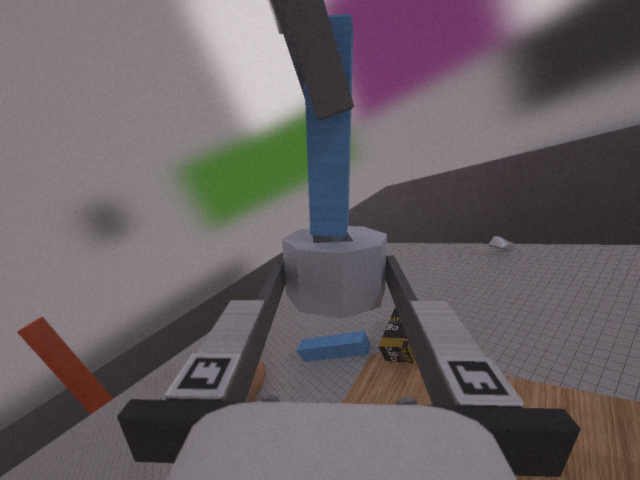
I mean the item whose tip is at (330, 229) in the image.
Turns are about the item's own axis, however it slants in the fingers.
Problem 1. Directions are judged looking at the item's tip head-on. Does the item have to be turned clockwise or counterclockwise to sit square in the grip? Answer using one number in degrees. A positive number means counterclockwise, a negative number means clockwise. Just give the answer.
-12
